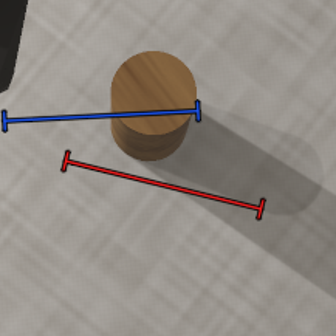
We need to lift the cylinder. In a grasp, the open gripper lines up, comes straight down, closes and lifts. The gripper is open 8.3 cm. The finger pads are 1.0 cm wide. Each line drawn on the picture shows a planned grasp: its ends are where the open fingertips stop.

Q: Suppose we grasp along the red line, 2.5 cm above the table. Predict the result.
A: The fingers miss it, and close on air.
